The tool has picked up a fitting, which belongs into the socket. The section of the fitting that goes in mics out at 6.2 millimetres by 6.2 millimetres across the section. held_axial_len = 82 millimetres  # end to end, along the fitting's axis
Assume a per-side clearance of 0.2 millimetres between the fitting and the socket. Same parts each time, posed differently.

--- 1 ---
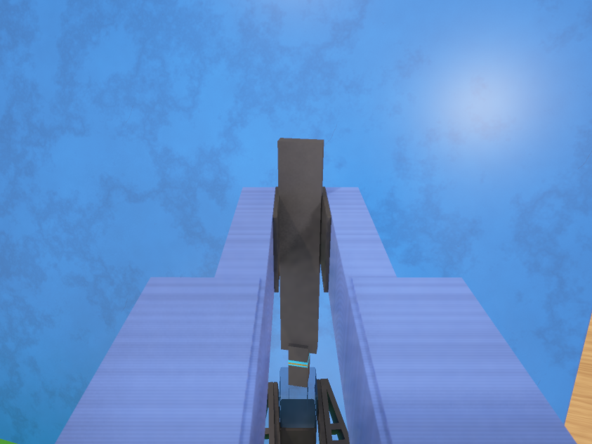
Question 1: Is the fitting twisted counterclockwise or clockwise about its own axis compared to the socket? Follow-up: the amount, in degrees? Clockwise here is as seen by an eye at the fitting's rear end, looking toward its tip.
10 degrees clockwise
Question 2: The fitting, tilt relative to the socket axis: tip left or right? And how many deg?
0 degrees
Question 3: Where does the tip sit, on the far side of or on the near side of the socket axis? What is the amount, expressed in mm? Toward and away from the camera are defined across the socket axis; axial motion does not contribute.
1.6 mm to the near side
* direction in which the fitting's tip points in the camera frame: [0.00, 0.92, 0.39]

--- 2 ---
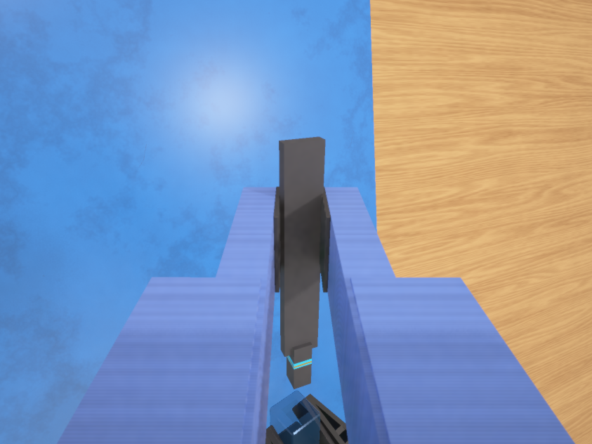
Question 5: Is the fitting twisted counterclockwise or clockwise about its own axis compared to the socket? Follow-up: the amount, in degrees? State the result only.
16 degrees clockwise
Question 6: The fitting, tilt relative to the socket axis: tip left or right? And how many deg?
0 degrees
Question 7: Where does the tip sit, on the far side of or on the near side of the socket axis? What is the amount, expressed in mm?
3.5 mm to the far side
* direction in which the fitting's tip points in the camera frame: [0.00, 0.92, 0.38]

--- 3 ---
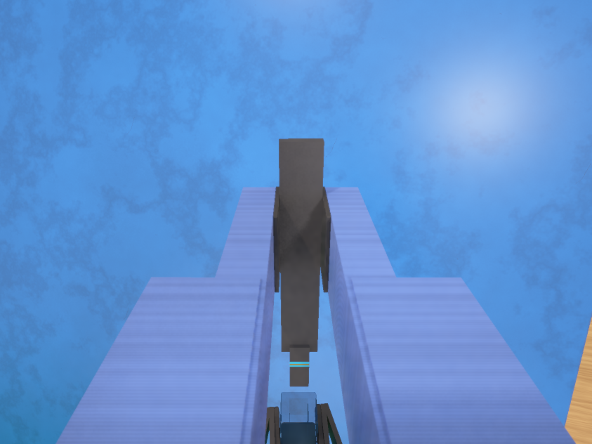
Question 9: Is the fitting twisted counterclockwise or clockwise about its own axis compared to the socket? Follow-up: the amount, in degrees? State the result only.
0 degrees
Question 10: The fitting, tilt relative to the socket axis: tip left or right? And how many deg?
0 degrees
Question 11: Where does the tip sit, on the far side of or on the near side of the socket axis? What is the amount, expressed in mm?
0.0 mm
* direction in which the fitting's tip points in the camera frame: [0.00, 0.92, 0.39]
